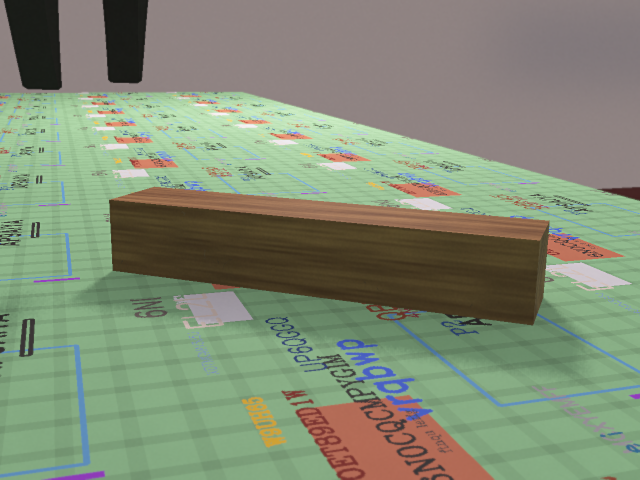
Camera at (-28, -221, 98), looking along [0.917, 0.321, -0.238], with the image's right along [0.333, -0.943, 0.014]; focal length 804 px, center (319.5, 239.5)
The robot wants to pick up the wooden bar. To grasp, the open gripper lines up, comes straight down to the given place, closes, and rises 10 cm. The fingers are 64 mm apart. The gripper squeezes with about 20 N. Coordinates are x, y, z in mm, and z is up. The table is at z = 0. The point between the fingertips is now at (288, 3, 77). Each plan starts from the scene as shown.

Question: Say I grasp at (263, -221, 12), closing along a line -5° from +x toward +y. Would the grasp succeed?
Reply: No

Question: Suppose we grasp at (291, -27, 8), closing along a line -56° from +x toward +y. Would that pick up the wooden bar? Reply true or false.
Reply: false

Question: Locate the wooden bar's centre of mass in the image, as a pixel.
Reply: (319, 247)

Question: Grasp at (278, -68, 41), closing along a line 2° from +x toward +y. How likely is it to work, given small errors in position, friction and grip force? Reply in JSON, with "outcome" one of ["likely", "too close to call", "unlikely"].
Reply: {"outcome": "unlikely"}

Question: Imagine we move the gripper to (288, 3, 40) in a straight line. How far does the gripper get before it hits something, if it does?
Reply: All the way

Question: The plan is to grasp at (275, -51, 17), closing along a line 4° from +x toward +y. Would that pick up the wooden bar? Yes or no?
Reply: Yes

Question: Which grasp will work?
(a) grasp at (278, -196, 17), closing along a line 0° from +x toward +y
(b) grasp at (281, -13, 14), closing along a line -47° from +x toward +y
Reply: (a)

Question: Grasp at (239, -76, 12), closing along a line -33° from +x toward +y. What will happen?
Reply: A finger hits the wooden bar on the way in.

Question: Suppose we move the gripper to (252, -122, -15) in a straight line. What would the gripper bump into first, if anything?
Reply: The wooden bar

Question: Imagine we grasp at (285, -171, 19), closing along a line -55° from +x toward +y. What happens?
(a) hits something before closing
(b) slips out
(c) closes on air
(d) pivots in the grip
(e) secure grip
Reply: a

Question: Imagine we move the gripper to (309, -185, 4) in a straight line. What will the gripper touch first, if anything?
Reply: The wooden bar

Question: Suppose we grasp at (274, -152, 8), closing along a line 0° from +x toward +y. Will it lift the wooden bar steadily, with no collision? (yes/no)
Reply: yes
